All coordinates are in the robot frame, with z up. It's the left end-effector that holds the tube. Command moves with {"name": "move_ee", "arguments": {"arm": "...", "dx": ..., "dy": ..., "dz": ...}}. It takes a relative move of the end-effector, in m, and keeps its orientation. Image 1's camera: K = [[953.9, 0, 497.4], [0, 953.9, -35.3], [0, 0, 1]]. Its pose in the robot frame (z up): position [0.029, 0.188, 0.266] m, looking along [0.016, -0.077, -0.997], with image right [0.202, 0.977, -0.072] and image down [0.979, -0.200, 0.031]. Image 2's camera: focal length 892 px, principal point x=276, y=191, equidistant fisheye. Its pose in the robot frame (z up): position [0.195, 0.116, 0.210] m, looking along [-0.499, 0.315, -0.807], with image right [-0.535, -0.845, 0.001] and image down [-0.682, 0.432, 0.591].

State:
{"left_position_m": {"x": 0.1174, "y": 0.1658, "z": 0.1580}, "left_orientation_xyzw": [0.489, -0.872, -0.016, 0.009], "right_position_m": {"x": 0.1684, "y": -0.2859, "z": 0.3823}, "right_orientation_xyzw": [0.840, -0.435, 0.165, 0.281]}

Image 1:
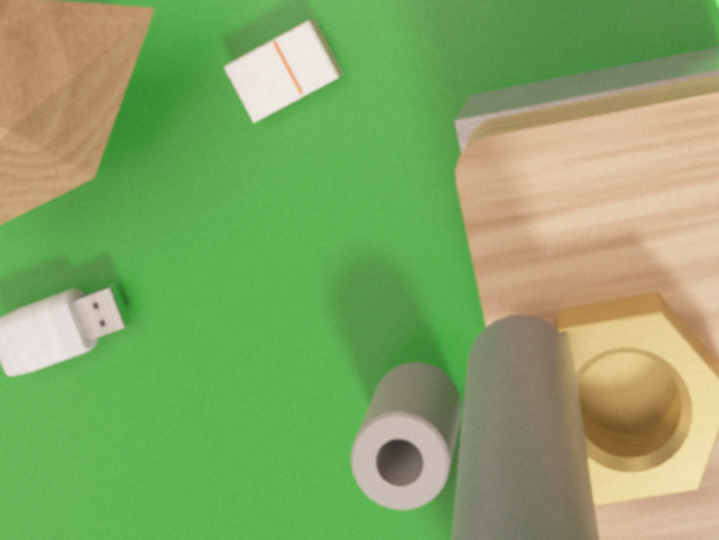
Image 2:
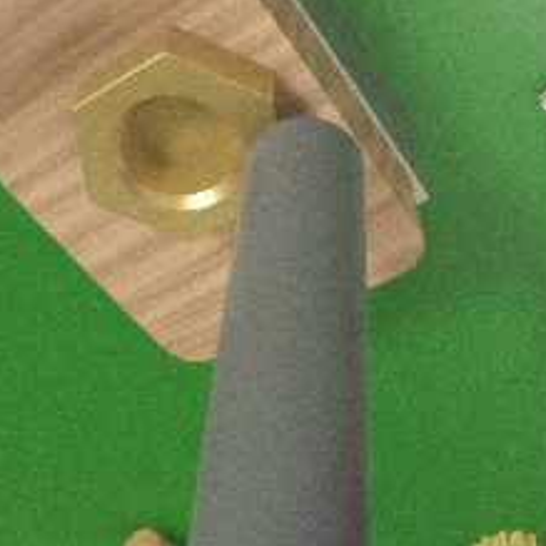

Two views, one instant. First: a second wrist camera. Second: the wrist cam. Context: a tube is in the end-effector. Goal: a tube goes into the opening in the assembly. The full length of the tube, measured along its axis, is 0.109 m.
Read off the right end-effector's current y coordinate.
-0.2859 m

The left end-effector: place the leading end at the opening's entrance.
{"name": "move_ee", "arguments": {"arm": "left", "dx": 0.0137, "dy": 0.0197, "dz": -0.0025}}
